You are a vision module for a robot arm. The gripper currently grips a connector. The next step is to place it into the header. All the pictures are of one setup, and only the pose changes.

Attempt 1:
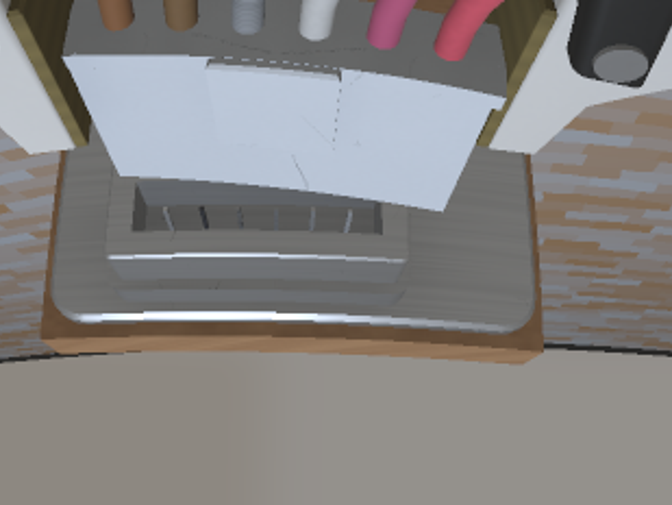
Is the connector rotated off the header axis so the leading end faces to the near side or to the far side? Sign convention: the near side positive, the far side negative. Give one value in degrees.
2.0

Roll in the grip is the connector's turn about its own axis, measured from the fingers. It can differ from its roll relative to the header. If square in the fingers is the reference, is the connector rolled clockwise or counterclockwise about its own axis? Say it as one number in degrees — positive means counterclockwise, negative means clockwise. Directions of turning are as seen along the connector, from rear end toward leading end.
-7.9

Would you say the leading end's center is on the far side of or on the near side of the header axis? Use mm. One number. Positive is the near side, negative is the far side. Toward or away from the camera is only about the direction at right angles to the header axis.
6

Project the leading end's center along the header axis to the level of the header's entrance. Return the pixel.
[283, 239]

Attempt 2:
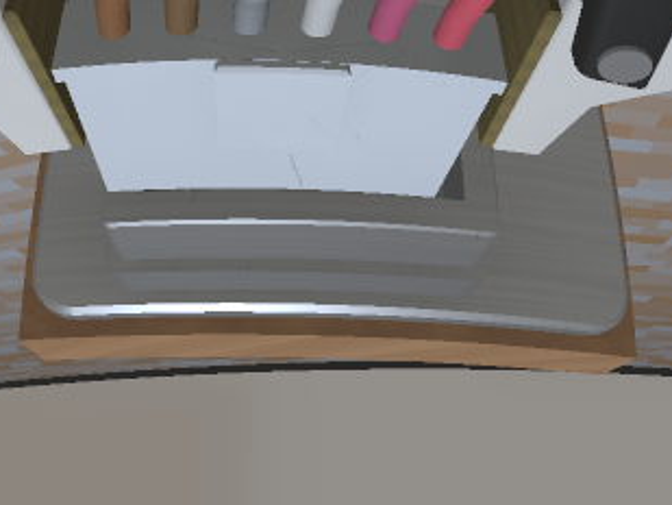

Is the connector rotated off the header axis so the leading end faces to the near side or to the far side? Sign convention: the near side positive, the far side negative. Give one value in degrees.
0.4

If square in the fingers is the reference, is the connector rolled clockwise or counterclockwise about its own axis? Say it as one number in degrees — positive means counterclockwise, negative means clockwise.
0.0

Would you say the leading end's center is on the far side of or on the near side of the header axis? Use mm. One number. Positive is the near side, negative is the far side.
1

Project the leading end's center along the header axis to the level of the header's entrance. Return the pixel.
[272, 163]

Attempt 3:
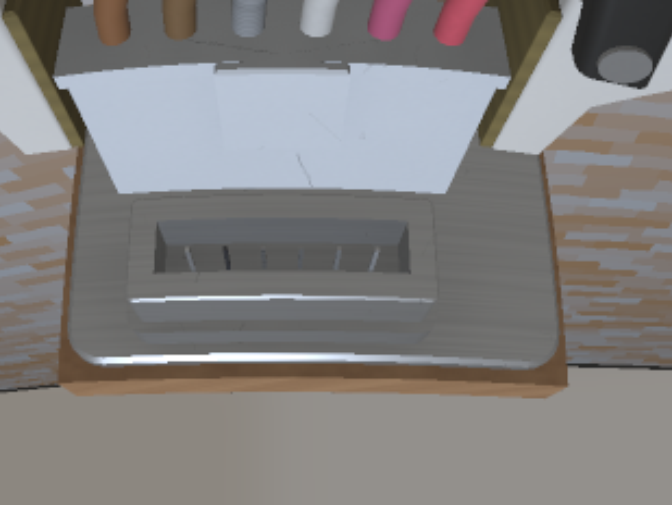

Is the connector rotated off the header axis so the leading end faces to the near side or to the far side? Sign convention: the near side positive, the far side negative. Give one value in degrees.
0.0

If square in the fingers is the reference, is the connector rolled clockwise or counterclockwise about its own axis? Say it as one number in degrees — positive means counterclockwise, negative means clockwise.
0.0

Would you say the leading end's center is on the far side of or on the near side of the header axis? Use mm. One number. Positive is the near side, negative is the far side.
0

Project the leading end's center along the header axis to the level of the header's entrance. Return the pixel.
[282, 243]

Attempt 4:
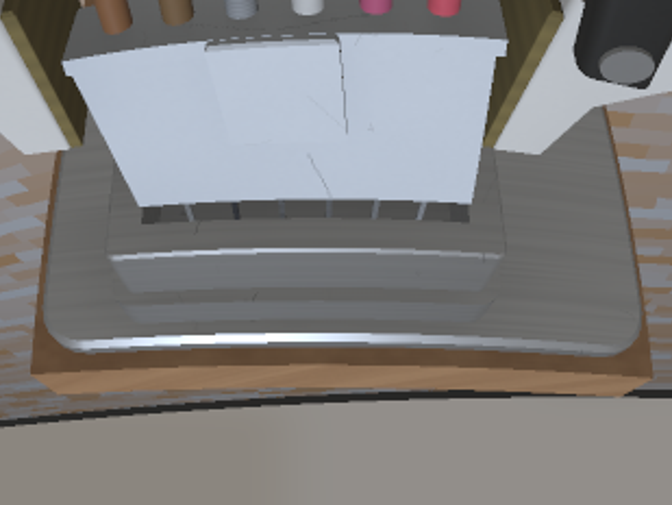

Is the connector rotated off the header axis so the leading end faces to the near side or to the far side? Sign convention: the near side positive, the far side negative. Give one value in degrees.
8.2

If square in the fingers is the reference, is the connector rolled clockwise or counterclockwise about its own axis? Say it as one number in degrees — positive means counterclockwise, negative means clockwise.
-4.2

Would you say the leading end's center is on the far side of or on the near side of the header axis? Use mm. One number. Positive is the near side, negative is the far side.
0

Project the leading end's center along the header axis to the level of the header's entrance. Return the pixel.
[303, 184]

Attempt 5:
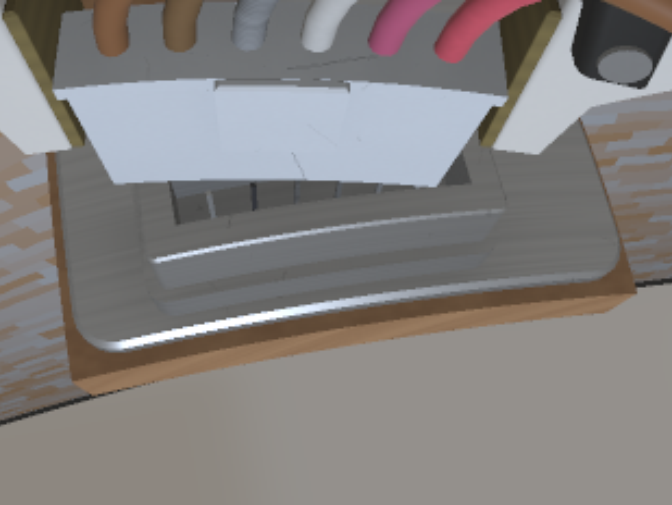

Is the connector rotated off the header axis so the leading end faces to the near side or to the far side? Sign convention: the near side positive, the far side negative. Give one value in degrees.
-5.4

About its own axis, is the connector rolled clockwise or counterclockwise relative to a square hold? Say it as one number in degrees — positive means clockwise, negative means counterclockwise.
0.1

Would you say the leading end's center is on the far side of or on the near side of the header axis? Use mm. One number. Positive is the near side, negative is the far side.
2

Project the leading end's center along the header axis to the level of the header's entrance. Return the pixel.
[276, 176]
